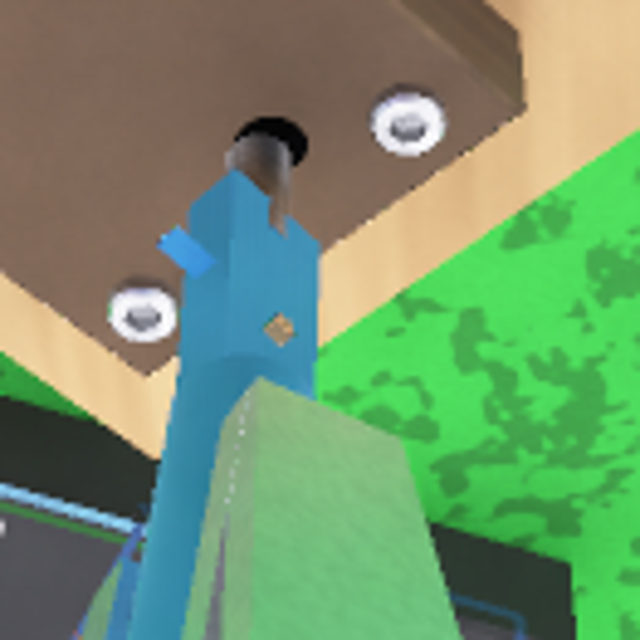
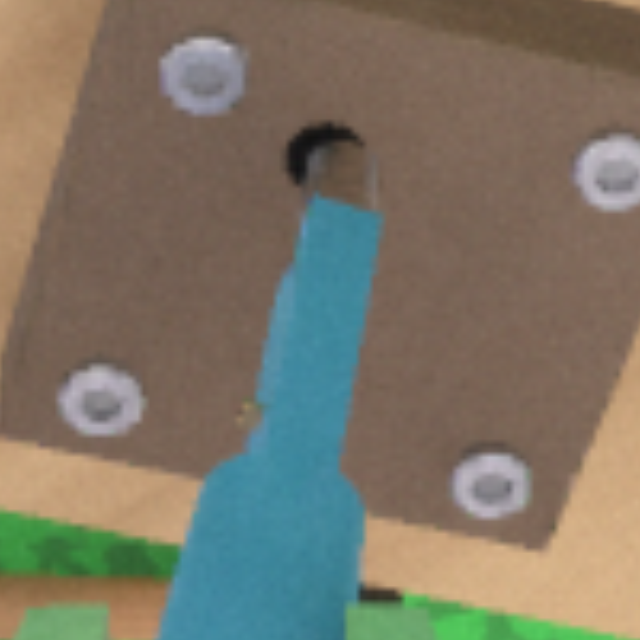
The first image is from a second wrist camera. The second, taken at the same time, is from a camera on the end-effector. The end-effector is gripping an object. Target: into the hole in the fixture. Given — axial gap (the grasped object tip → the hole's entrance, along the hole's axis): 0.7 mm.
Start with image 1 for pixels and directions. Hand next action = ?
Tilt the object's rear end 10 degrees farther from the camera, pivoting on its tip. Shift the object 0.8 mm right and 0.8 mm closer to the camera. Then guide it straight in.

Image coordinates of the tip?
(259, 160)

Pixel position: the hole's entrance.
(271, 144)

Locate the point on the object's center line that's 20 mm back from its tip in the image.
(249, 338)

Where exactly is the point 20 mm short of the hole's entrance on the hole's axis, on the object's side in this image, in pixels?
(264, 366)

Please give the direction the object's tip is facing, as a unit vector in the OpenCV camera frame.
[-0.01, -0.41, 0.91]

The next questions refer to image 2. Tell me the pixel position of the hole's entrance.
(325, 158)

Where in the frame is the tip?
(344, 169)

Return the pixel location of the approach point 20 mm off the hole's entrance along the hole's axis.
(335, 372)

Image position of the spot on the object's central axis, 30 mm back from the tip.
(274, 550)

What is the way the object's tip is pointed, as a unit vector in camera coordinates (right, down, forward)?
[0.10, -0.55, 0.83]

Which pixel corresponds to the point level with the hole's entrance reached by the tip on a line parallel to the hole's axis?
(344, 162)

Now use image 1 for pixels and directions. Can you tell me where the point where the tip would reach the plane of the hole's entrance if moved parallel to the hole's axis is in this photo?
(259, 153)

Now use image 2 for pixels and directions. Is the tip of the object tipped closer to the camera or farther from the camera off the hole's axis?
closer

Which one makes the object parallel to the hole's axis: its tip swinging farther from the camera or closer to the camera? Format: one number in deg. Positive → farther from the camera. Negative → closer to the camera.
5
